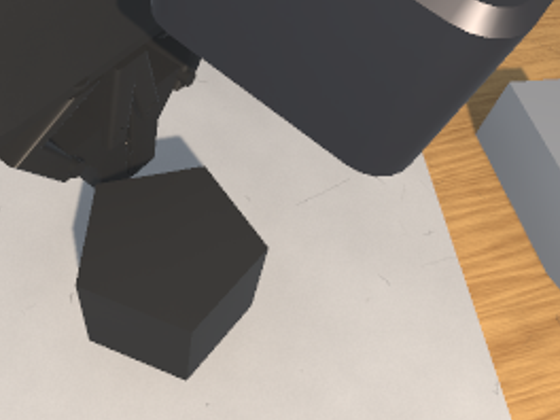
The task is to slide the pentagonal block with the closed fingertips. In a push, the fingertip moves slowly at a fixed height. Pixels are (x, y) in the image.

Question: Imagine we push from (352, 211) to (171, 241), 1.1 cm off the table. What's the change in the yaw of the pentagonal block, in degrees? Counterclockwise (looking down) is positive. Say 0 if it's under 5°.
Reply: 18
